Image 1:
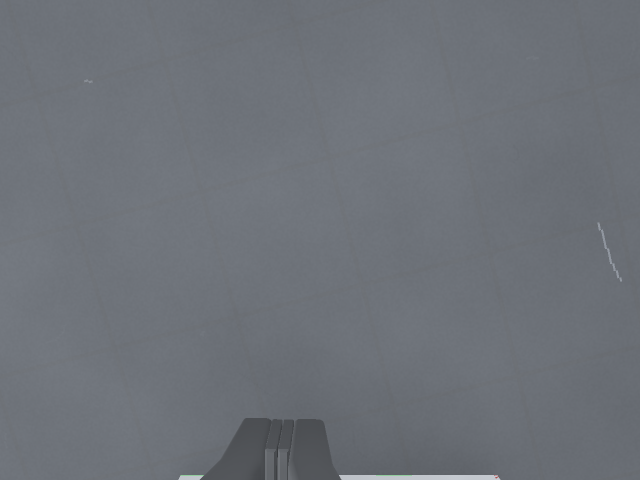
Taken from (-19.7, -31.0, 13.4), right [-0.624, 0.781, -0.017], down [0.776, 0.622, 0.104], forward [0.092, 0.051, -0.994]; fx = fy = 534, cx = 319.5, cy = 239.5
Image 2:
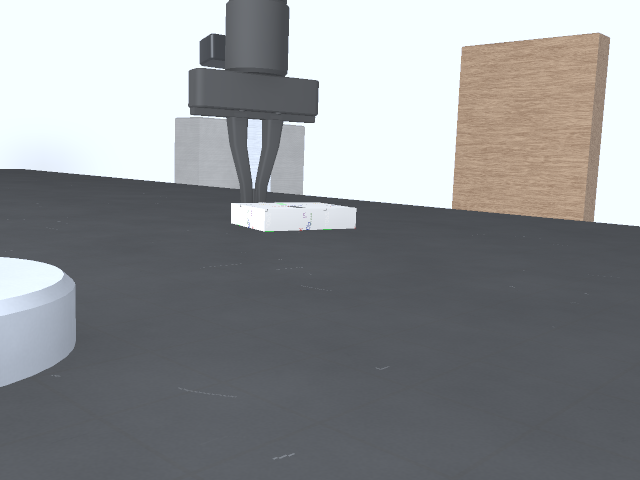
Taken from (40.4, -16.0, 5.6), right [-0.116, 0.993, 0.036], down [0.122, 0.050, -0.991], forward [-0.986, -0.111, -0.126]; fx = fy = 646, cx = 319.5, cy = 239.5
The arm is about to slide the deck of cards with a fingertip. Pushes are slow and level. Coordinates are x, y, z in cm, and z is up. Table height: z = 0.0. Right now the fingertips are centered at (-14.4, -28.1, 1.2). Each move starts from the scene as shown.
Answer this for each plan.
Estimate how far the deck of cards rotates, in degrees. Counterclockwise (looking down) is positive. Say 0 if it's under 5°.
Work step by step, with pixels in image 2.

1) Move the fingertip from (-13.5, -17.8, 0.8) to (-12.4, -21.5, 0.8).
Center of mass: (293, 215)
Path: (371, 217) to (326, 216)
The line of the push goes through the center of mass.
That leaves almost no lever to turn it.
Answer: 0

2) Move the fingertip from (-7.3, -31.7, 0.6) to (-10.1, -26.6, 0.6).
Center of mass: (293, 215)
Path: (186, 218) to (260, 218)
Looking along the push, its line passes 0.1 cm right of the center of mass.
That leaves almost no lever to turn it.
Answer: 0
